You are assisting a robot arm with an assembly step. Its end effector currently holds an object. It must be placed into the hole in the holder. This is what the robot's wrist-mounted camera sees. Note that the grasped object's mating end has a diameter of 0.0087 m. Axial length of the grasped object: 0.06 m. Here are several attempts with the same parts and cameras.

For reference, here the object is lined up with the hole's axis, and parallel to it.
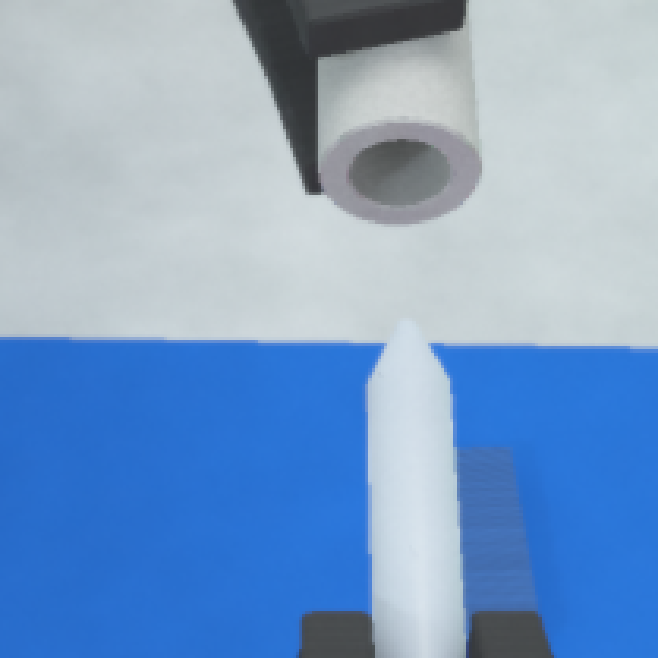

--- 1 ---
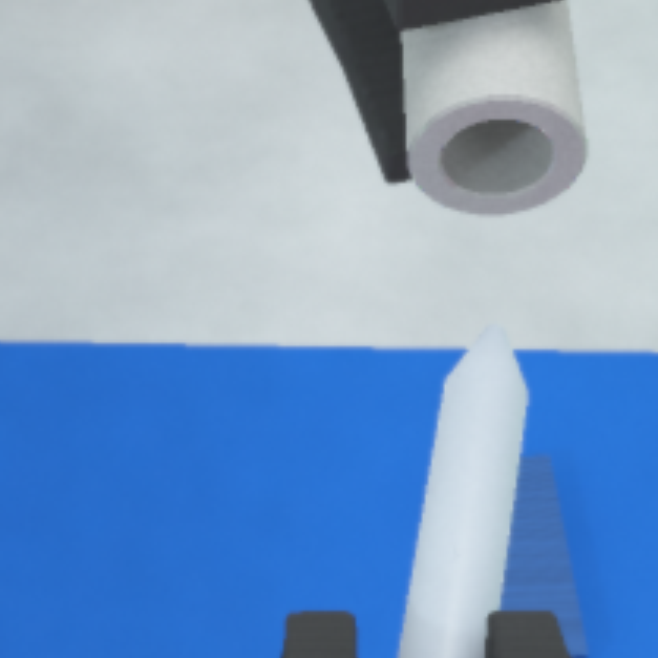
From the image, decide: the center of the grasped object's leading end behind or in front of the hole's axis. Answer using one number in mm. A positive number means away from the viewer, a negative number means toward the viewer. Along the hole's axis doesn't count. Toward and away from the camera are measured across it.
14.6
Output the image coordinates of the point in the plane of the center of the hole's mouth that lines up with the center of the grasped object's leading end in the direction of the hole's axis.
(488, 249)

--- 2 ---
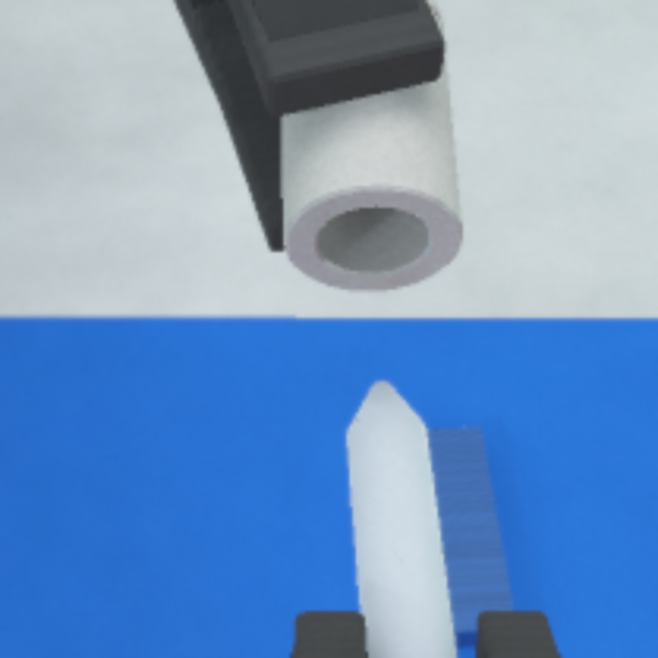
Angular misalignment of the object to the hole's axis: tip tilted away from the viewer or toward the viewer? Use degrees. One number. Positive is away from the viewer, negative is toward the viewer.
17
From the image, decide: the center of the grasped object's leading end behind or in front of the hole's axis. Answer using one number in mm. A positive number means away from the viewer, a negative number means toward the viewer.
19.6
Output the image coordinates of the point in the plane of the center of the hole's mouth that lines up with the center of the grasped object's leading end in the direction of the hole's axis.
(379, 344)

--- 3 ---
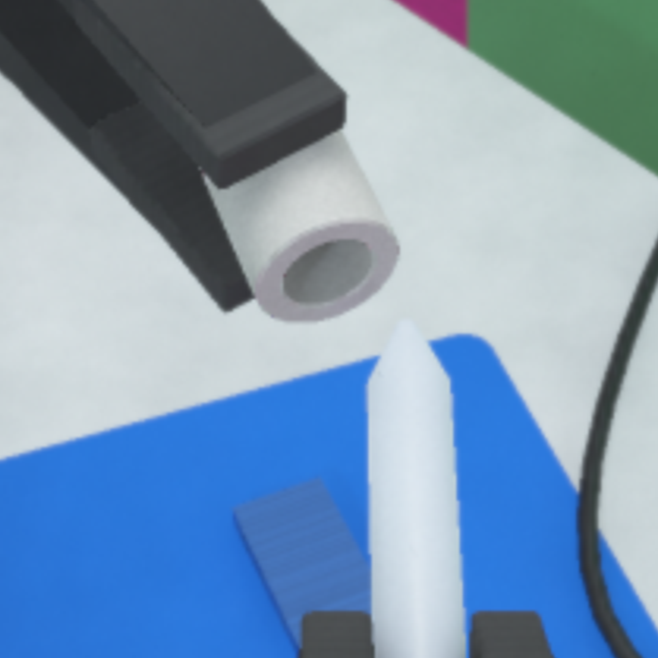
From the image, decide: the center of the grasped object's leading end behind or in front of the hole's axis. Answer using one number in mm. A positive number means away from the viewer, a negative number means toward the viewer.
-14.2
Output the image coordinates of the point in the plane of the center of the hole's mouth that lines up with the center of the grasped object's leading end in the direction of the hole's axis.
(338, 188)

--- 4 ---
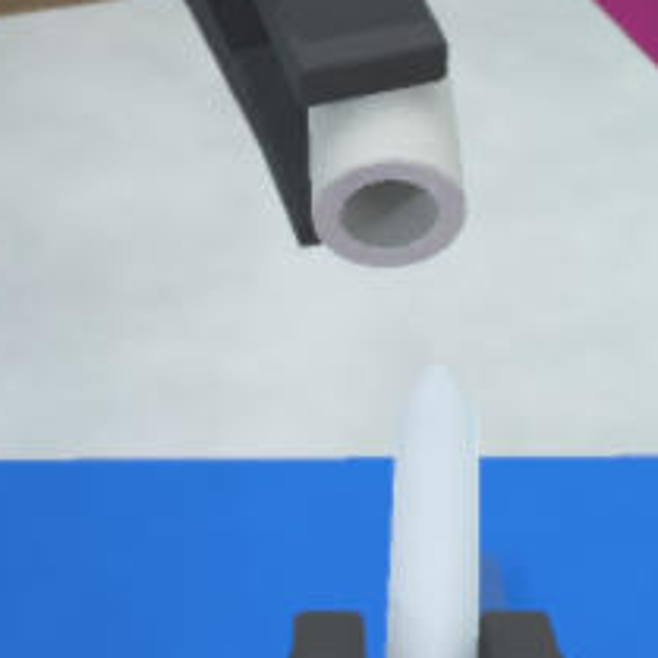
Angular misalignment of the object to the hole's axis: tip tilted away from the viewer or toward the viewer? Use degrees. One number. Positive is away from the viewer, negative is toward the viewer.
6
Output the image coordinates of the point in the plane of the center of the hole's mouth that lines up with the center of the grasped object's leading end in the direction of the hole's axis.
(423, 215)

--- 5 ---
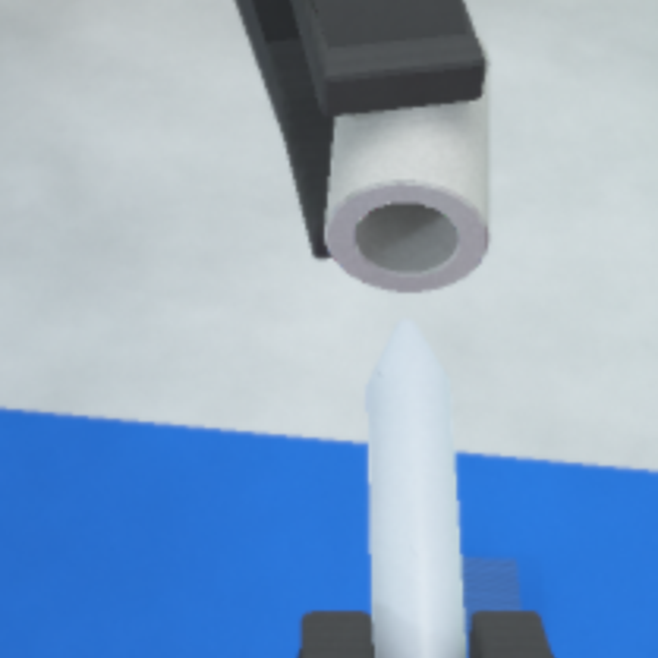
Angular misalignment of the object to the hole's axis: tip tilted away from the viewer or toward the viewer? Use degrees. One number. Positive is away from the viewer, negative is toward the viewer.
-4
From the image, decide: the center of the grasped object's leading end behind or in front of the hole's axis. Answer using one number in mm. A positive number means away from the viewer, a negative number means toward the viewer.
-1.8
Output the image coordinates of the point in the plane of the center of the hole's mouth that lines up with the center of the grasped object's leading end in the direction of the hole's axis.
(411, 229)

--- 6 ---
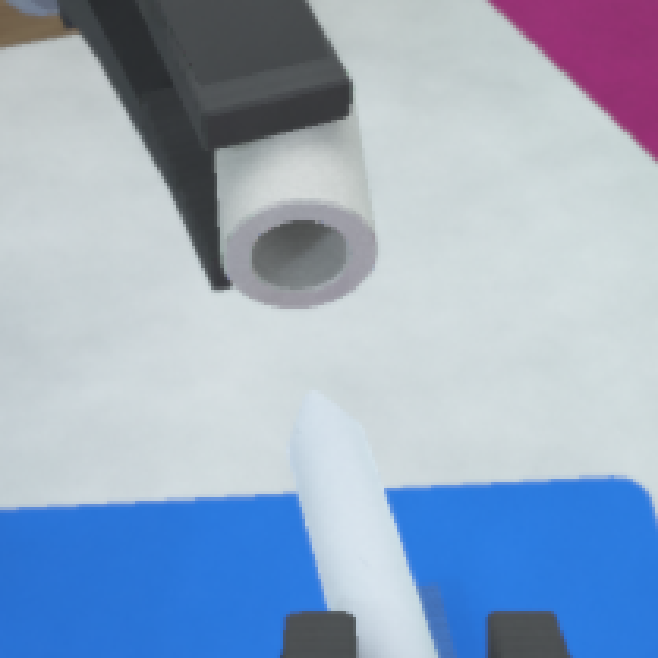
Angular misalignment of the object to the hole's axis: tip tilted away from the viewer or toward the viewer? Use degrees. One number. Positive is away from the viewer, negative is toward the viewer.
9
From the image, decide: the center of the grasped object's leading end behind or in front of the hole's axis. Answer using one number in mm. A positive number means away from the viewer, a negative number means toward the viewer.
1.7
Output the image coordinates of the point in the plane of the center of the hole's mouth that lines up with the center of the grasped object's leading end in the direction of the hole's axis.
(299, 268)

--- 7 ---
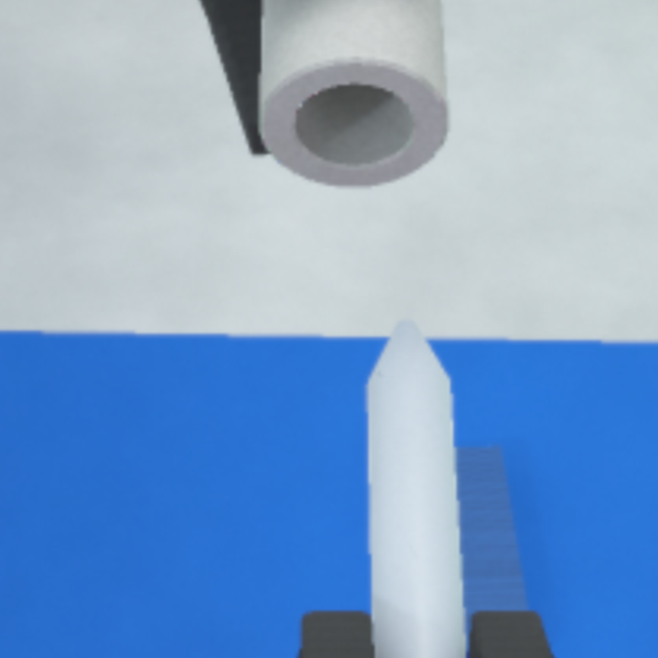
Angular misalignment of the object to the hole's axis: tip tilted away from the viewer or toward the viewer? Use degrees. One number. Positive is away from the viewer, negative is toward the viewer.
0
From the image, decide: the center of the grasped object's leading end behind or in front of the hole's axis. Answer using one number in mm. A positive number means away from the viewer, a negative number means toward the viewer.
23.7
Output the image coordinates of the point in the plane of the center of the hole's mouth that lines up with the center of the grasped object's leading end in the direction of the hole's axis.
(404, 275)
